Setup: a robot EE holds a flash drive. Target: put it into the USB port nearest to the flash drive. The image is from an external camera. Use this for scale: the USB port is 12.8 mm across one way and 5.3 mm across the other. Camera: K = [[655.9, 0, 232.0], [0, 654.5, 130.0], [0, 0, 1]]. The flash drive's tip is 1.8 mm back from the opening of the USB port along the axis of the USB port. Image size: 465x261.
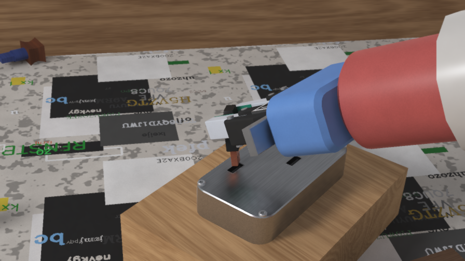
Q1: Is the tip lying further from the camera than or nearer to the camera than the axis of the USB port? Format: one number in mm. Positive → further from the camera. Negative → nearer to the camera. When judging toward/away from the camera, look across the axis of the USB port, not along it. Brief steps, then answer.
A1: Tip at (236, 163), USB port at (235, 167)
Gap along the axis ≈ 1.8 mm
Pushed straight in, it lands at (235, 165)
Its miss has a component of 2.5 px further from the camera
Scale that way ≈ 0.81 px/mm
Offset = 2.5 / 0.81 = 3.1 mm
So: 3.1
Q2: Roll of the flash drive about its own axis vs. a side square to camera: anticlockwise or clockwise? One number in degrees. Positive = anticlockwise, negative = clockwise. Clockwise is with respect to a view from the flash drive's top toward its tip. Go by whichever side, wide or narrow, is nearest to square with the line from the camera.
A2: -10
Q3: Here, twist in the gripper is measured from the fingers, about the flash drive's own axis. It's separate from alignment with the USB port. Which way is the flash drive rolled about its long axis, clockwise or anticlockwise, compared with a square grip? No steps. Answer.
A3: Anticlockwise
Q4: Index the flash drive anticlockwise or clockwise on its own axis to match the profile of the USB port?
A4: Clockwise
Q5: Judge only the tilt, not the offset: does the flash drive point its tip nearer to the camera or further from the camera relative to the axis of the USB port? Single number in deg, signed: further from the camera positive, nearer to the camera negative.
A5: -14
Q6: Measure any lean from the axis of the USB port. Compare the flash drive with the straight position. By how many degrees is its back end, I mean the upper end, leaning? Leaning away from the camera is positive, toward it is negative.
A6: +14°
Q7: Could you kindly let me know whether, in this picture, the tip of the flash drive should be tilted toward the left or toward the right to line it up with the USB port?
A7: The tip should be tilted toward the left.
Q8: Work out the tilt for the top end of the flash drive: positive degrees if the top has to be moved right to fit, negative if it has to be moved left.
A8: +9°
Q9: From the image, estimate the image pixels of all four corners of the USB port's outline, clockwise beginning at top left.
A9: (226, 170), (237, 162), (243, 165), (232, 173)
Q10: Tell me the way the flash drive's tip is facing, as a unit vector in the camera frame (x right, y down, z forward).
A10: [0.11, 0.95, 0.30]
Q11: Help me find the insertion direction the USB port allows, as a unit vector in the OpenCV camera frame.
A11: [-0.04, 0.85, 0.53]
